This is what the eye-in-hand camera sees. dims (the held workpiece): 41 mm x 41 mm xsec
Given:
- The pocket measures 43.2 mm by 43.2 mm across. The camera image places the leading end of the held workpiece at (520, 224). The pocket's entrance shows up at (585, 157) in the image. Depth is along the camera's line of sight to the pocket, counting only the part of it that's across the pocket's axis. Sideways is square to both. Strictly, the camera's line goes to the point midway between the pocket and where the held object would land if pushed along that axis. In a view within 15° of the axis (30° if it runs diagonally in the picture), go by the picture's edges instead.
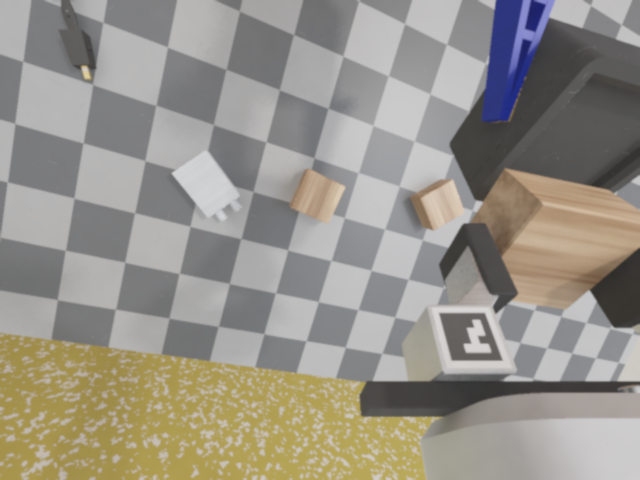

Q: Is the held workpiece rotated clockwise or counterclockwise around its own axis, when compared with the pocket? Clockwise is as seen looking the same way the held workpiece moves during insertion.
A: Counterclockwise
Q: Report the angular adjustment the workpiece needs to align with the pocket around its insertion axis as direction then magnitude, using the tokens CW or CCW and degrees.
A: CW 1.7
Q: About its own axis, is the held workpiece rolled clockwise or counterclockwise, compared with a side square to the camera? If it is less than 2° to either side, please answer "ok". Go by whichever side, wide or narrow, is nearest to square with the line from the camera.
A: Counterclockwise
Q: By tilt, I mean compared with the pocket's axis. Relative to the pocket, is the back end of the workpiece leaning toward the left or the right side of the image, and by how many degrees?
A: Toward the right side, 9.3 degrees
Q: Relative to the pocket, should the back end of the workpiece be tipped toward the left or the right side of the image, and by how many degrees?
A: Toward the left side, 9.3 degrees
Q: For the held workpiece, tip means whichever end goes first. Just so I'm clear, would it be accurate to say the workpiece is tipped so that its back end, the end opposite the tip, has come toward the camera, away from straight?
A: Yes
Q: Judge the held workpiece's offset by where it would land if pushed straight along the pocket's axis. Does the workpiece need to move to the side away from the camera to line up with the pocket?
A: No
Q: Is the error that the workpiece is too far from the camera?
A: Yes
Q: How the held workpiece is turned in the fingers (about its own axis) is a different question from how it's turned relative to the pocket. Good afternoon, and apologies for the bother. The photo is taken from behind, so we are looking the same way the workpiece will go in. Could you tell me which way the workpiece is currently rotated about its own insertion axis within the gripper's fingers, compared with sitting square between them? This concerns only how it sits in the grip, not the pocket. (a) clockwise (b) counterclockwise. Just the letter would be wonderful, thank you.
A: a
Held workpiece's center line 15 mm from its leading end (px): (542, 249)
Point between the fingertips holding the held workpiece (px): (533, 245)
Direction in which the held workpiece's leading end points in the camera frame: [0.01, -0.63, 0.78]
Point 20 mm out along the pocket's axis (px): (621, 195)
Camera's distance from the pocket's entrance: 14.4 cm
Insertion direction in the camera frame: [0.00, -0.79, 0.62]
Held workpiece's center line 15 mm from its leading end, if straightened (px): (537, 255)
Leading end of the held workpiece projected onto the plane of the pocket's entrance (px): (508, 204)
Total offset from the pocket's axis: 28.1 mm
